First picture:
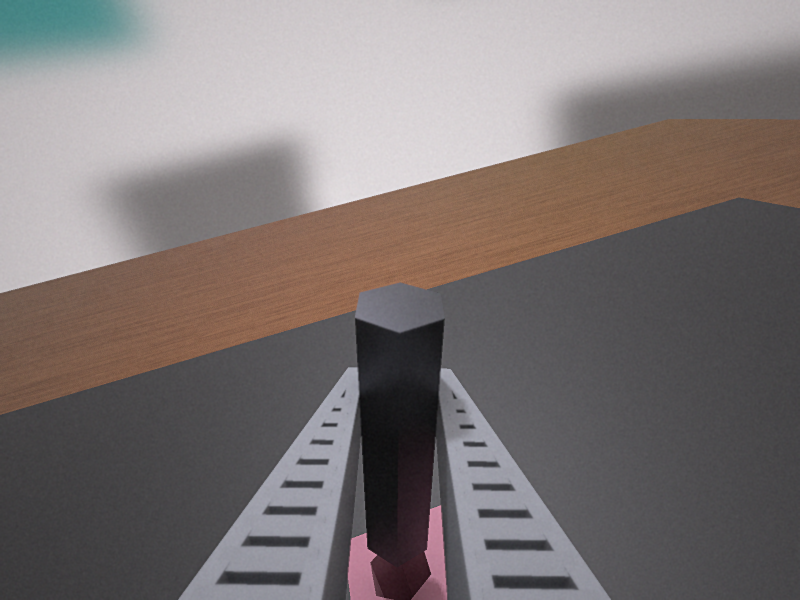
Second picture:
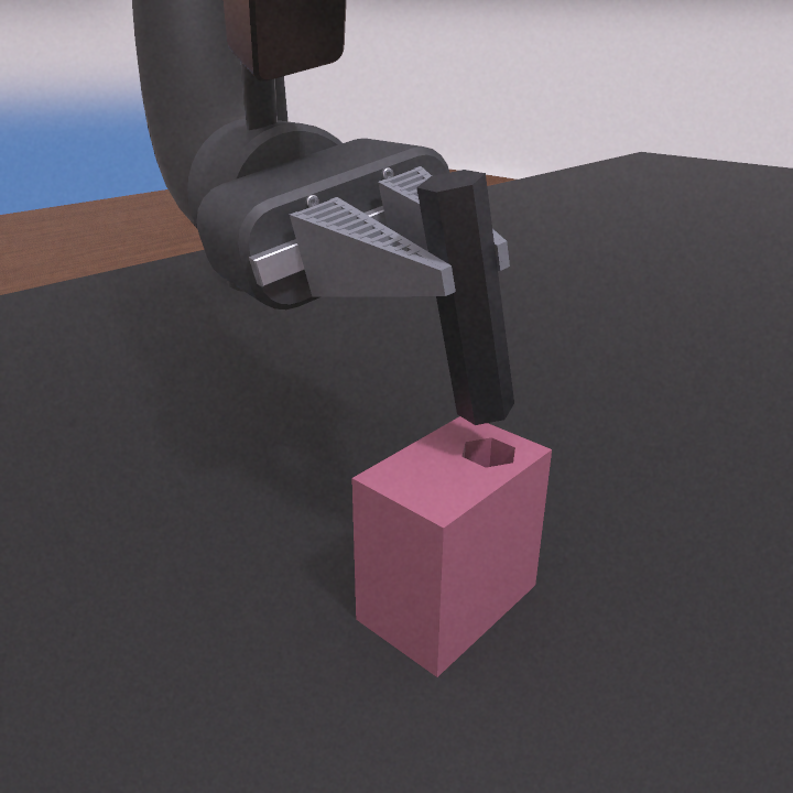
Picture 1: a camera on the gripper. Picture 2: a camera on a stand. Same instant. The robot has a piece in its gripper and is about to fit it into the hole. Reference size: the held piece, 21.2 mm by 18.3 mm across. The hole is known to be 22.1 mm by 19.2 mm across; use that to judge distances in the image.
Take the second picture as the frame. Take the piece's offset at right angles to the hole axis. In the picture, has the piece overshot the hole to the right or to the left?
It has overshot to the left.
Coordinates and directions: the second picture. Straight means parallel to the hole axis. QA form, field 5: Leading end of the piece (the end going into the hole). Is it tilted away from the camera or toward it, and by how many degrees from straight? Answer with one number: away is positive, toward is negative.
6.4°
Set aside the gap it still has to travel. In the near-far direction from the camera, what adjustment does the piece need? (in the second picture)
Move it farther from the camera.
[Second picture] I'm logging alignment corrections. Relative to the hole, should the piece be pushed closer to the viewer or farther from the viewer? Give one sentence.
It should be pushed farther from the viewer.
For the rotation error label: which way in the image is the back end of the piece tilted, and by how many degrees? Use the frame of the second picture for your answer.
Left, 10.4°
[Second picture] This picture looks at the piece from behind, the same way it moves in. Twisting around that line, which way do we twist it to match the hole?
Counterclockwise.
